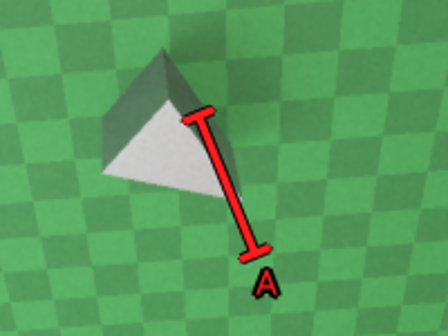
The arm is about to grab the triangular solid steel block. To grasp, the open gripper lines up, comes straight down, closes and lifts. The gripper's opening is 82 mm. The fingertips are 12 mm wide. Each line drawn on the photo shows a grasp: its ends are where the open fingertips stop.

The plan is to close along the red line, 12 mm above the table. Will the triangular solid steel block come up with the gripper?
No
